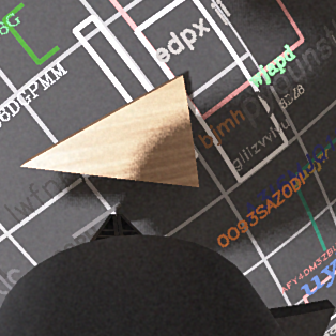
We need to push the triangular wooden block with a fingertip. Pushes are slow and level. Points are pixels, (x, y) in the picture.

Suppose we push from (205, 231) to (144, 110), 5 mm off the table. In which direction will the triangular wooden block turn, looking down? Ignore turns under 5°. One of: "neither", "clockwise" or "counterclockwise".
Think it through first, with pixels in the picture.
In the picture, it goes mostly up.
The center of mass is at (133, 141).
The push's line passes right of the center of mass.
Pushing up, right of the center of mass, turns it counterclockwise.
Answer: counterclockwise
